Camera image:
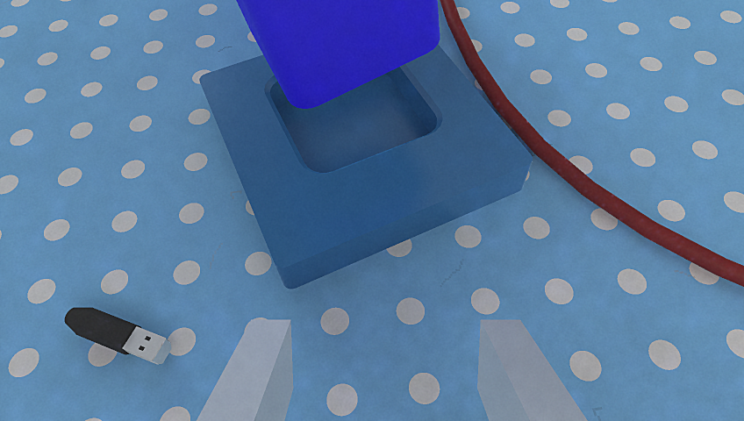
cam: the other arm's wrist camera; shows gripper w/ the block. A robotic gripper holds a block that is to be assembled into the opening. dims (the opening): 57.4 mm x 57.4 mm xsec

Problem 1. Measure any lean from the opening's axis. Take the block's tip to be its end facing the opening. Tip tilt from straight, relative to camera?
3° away from the camera.

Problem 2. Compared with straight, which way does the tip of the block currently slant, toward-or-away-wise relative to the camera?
Away from the camera

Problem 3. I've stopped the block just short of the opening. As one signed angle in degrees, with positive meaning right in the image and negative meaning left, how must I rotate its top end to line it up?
8°

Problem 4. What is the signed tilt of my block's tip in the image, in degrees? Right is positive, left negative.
8°

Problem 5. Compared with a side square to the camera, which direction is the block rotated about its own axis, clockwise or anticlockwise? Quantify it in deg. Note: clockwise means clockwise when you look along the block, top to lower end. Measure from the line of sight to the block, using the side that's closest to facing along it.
13° anticlockwise

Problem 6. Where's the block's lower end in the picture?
(340, 30)

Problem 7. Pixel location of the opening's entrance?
(350, 101)

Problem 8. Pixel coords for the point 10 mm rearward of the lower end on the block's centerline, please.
(333, 7)

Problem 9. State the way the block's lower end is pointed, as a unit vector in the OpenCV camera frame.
[0.17, 0.49, 0.86]

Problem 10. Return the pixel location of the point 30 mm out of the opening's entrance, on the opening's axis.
(345, 42)

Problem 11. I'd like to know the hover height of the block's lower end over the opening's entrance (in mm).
36.1

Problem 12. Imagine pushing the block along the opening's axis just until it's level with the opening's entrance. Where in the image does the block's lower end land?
(347, 103)
